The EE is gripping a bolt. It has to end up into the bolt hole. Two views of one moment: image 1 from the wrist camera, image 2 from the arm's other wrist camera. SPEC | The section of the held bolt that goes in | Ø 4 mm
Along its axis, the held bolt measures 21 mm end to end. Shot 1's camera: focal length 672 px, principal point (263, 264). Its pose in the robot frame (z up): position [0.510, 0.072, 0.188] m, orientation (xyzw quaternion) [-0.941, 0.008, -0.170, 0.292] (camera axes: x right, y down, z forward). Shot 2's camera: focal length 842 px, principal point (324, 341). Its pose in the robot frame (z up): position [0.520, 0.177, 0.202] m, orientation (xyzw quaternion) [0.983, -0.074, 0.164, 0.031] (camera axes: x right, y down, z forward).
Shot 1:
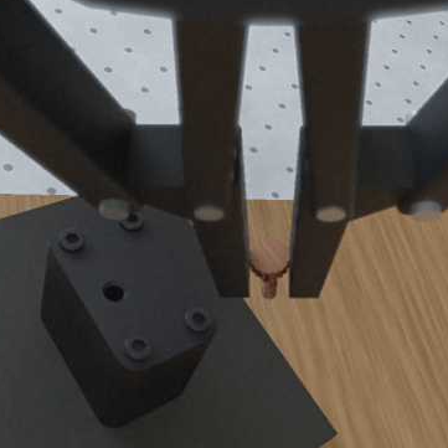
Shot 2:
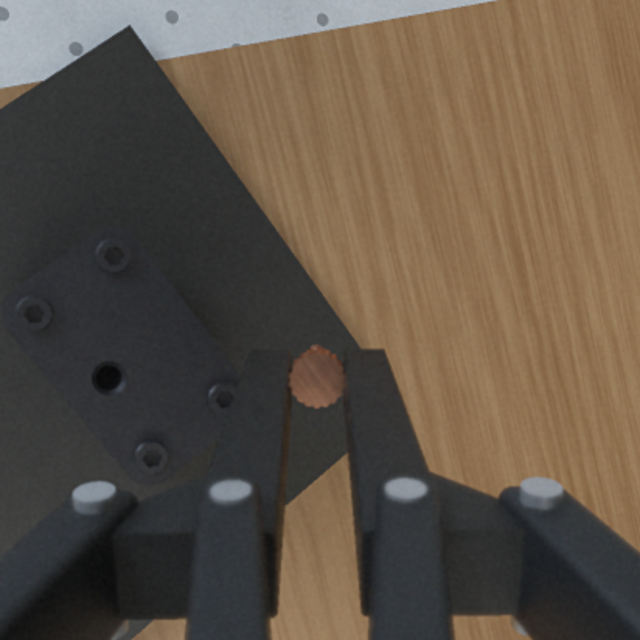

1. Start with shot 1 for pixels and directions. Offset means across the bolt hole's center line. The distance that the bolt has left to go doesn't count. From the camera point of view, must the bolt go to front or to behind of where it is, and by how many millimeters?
To front, 14.3 mm
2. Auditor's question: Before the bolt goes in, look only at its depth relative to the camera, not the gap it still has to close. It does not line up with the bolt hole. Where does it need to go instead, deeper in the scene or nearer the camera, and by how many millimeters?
Nearer the camera, 14.3 mm
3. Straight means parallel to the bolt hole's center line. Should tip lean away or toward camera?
toward
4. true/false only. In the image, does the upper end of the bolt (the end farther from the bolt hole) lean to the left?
true
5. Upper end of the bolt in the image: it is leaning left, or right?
left
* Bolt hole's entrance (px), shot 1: (115, 291)
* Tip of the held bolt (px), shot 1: (269, 292)
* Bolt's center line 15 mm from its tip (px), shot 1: (269, 266)
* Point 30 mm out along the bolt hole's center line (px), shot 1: (135, 219)
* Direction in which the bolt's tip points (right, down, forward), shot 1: [0.00, 0.46, 0.89]
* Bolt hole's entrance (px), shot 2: (109, 378)
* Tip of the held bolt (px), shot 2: (317, 354)
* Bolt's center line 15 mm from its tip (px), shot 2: (317, 372)
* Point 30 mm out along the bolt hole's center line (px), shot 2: (126, 393)
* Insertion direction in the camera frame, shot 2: [-0.33, -0.04, 0.94]
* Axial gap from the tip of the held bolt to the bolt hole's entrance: 0.0069 m
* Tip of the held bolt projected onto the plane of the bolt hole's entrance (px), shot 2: (306, 352)
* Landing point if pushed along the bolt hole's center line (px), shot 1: (261, 306)
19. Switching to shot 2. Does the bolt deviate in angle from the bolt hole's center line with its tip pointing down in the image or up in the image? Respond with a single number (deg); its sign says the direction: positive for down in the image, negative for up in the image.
-9
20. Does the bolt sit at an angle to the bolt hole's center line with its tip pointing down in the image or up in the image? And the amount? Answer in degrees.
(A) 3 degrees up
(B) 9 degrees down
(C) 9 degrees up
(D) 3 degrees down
C
